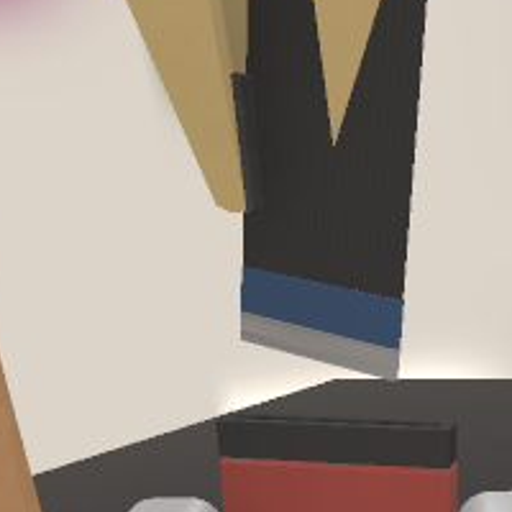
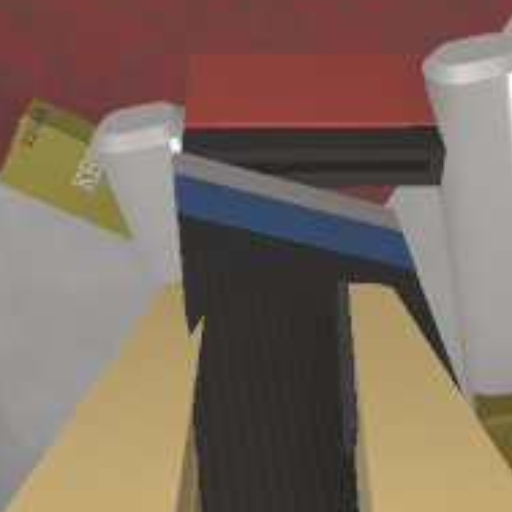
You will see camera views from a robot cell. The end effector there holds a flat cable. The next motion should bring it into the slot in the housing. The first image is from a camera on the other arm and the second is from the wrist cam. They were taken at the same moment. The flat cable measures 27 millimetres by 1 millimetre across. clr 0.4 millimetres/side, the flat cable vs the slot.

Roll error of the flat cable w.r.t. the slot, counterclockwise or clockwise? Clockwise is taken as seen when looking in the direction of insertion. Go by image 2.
clockwise
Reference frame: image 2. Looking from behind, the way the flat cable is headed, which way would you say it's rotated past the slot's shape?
Clockwise.
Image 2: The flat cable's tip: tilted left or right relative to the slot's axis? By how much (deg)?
6 degrees left
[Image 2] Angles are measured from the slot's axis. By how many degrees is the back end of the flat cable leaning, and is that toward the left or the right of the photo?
6°, toward the right.
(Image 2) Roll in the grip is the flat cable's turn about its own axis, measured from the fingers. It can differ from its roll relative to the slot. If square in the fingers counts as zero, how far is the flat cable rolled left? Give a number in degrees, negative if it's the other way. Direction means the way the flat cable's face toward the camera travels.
-23
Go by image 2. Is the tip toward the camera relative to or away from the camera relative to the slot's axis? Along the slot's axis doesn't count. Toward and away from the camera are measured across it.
toward
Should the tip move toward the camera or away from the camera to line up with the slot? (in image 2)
away
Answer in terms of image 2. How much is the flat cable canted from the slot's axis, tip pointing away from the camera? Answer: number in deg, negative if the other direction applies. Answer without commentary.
-2
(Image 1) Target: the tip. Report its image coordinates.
[315, 359]
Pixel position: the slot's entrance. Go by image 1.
[335, 420]
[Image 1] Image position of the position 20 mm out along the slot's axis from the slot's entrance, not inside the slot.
[328, 262]
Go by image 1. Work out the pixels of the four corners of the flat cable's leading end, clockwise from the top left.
[240, 340], [246, 339], [397, 379], [392, 381]
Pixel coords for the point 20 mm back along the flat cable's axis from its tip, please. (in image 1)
[322, 200]
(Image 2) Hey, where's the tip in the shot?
[288, 184]
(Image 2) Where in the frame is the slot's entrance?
[314, 169]
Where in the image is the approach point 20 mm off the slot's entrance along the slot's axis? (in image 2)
[327, 285]
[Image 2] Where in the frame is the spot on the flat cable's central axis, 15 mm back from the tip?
[311, 279]
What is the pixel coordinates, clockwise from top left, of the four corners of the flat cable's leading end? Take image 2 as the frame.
[176, 150], [392, 208], [388, 215], [172, 158]
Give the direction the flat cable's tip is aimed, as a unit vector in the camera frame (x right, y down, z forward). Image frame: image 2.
[-0.16, -0.62, 0.77]
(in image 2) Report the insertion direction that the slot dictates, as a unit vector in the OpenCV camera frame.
[-0.05, -0.61, 0.79]
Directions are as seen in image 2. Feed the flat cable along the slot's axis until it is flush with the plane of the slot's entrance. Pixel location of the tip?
[285, 146]
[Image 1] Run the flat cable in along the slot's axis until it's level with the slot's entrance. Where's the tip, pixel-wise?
[317, 413]
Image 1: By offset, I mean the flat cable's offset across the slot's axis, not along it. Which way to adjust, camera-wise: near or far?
Near.
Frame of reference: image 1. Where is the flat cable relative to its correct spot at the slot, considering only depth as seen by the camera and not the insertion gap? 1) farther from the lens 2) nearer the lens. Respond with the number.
1
